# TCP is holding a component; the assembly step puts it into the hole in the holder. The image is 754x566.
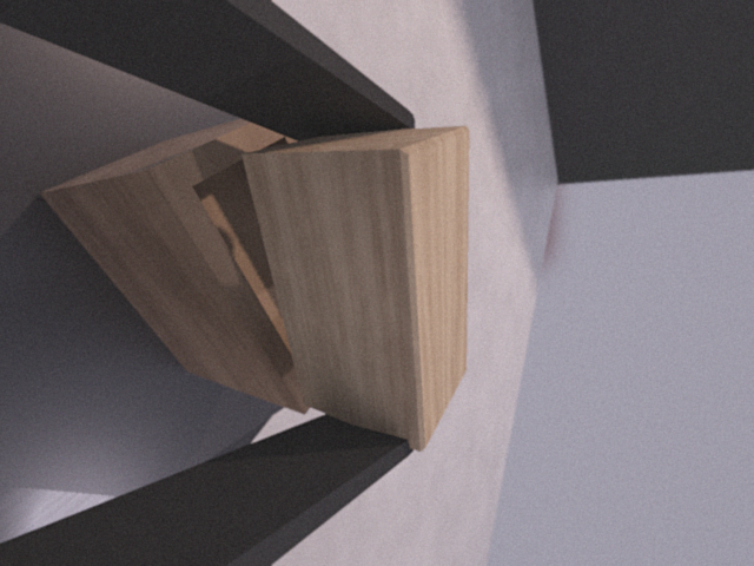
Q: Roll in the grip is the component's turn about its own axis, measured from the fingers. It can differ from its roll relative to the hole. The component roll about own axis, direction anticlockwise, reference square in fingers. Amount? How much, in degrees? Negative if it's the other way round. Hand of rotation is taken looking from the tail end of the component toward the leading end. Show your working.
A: Across its leading end, its midline runs from (292, 146) to (334, 367)
Square in the fingers, that would run from (330, 151) to (302, 388)
So it's rolled about 26° anticlockwise
Answer: 26

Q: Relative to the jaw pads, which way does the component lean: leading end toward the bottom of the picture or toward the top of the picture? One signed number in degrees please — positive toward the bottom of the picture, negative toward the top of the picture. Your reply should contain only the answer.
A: -9

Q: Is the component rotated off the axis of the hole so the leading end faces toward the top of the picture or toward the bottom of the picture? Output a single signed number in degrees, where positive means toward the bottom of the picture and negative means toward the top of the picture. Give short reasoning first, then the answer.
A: Leading end at (316, 272)
30 mm back along its center line: (442, 294)
If it were straight, that would be at (438, 281)
The difference has a component of 13.5 px toward the bottom of the picture
At about 5.48 px/mm, that's 13.5 / 5.48 = 2.5 mm
Its tail end leans asin(2.5 / 30) = 5° that way, so its leading end points toward the top of the picture
Answer: -5

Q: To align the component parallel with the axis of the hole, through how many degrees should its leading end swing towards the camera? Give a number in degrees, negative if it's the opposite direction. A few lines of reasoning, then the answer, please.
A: Leading end at (316, 272)
30 mm back along its center line: (442, 294)
If it were straight, that would be at (438, 281)
The difference has a component of 5.3 px further from the camera
At about 2.28 px/mm, that's 5.3 / 2.28 = 2.3 mm
Its tail end leans asin(2.3 / 30) = 4° that way, so its leading end points nearer to the camera
Answer: -4

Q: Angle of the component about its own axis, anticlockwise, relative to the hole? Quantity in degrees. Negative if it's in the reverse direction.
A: -11

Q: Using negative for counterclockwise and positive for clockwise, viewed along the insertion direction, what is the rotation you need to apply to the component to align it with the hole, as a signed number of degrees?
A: -11°

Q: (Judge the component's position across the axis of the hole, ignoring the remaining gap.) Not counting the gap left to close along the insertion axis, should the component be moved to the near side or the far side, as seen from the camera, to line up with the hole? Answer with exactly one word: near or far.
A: far

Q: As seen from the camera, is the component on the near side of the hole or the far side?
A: near
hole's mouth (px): (298, 269)
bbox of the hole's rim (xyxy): [192, 136, 361, 385]
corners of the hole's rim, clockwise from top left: (192, 186), (285, 136), (361, 318), (309, 385)
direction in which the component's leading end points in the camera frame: [-0.86, -0.15, 0.49]
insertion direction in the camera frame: [-0.83, -0.07, 0.56]

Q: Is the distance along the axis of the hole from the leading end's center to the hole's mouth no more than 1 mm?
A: no
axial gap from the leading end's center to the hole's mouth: 9.9 mm
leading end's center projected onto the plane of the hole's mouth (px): (285, 270)
